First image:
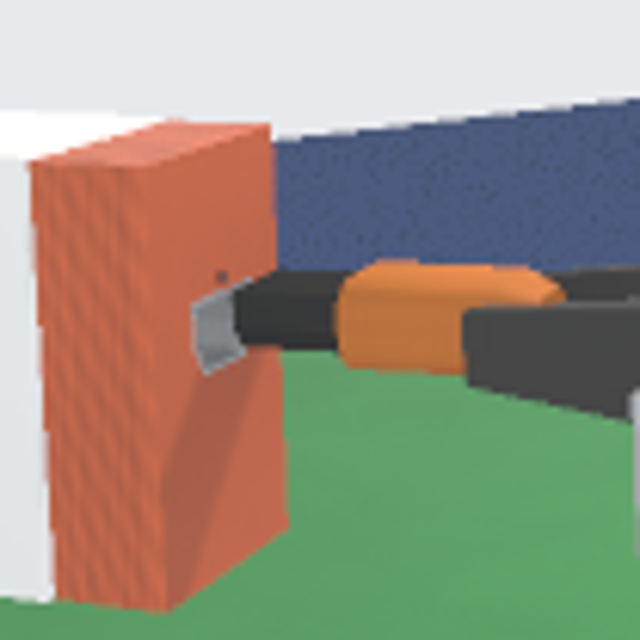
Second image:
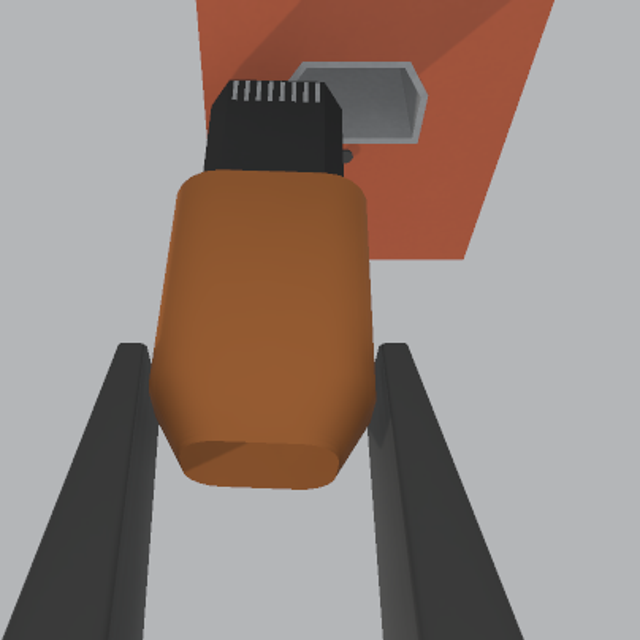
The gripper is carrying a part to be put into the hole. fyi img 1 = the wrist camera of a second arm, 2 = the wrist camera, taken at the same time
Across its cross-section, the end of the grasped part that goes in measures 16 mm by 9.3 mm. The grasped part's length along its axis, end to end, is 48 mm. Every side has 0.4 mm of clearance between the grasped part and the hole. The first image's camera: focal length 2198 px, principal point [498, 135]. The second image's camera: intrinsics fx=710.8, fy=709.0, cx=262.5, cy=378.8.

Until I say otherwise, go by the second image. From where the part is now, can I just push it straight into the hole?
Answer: No. Tilt the part's back end 2.4° right, pivoting on its tip. Shift the part 9 mm right. Then push it straight in.
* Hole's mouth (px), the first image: [223, 327]
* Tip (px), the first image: [255, 308]
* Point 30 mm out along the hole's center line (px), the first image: [405, 341]
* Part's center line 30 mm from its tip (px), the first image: [436, 318]
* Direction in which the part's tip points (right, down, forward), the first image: [-0.94, -0.02, 0.33]
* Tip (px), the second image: [276, 112]
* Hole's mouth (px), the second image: [351, 104]
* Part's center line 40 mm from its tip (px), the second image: [262, 388]
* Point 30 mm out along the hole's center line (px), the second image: [371, 294]
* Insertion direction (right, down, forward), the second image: [0.00, -0.84, 0.54]
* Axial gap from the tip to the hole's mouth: 1 mm
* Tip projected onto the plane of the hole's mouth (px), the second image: [276, 109]
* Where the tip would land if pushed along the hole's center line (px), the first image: [252, 308]

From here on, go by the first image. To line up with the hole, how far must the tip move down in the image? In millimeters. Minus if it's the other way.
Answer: 3
